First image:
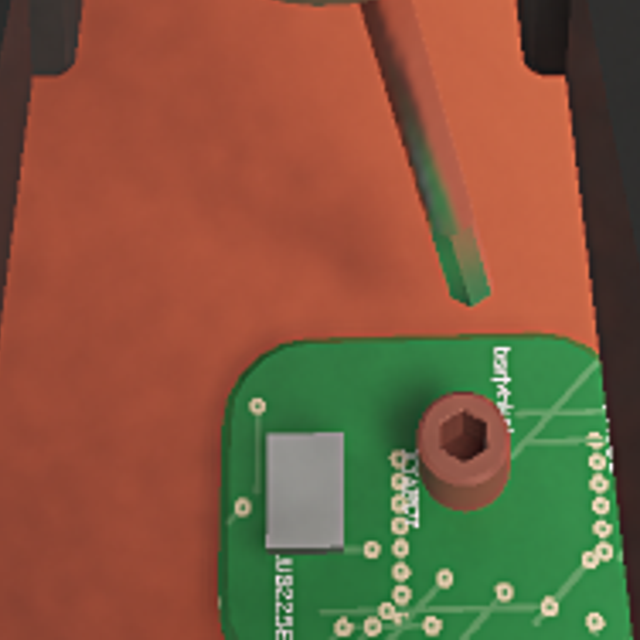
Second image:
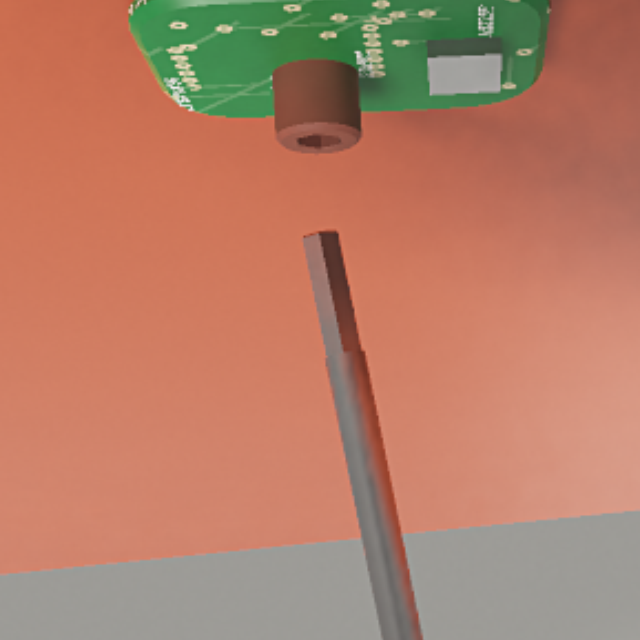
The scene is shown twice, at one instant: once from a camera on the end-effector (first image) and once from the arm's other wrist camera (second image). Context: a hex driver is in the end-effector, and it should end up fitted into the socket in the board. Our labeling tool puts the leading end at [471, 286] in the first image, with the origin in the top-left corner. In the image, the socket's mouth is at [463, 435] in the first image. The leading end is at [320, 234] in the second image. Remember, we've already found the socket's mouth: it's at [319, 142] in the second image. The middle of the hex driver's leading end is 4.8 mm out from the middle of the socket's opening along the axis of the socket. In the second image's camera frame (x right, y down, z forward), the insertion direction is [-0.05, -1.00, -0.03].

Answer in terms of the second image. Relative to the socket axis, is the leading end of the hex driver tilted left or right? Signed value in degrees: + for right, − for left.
-9
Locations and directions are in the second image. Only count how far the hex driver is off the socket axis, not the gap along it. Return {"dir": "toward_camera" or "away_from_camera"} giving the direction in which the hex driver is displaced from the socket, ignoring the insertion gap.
{"dir": "away_from_camera"}
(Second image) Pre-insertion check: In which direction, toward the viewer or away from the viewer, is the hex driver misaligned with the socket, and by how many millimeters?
Away from the viewer, 9 mm
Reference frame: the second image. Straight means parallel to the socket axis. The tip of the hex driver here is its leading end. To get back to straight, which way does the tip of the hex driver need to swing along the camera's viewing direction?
Away from the camera
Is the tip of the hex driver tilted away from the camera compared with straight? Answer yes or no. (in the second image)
no
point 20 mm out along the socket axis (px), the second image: [333, 401]
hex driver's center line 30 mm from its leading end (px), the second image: [392, 590]
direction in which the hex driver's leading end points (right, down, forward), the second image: [-0.19, -0.97, -0.11]
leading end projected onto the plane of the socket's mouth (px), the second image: [316, 175]
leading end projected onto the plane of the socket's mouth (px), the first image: [471, 315]
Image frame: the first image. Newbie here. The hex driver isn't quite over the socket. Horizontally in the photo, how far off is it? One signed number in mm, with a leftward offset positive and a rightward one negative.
-1 mm
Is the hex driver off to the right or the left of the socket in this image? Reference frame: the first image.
The right
